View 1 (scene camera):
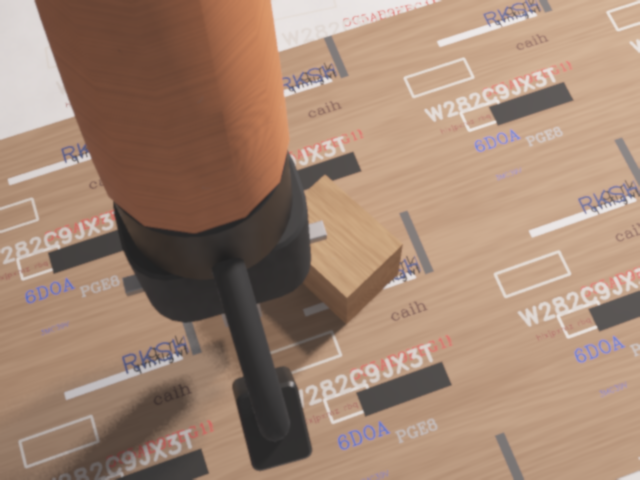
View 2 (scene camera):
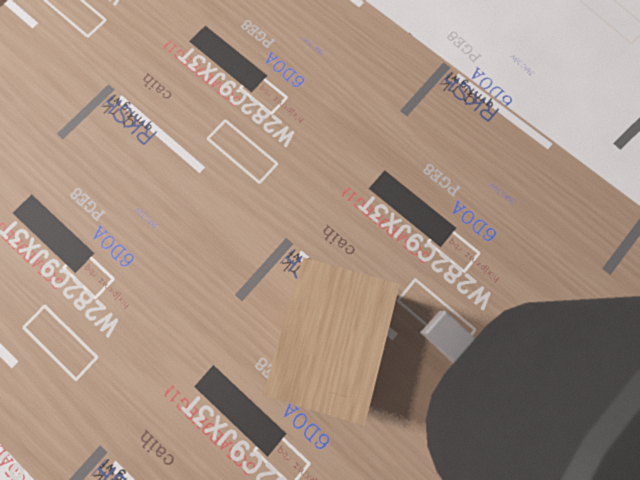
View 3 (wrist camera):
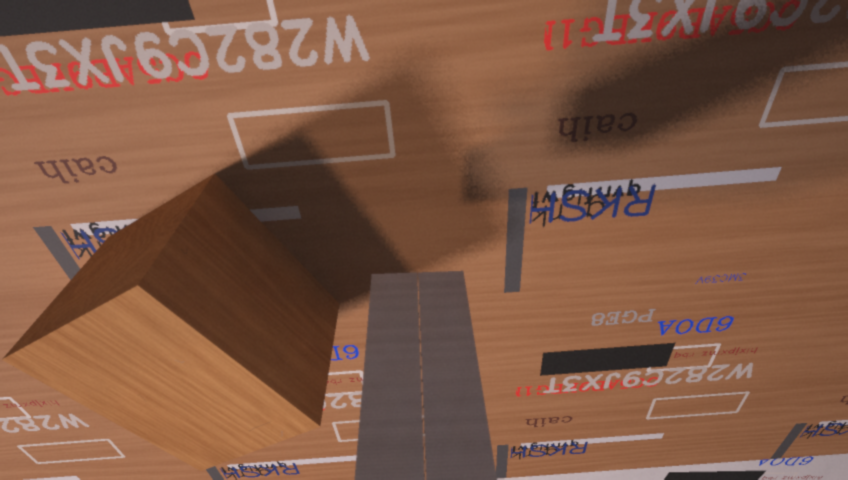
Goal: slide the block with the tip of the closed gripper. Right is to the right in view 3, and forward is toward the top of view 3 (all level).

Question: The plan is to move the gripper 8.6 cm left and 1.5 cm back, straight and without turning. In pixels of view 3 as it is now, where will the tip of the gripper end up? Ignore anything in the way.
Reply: (91, 345)

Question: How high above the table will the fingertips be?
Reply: 4.1 cm

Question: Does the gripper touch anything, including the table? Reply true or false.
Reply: true
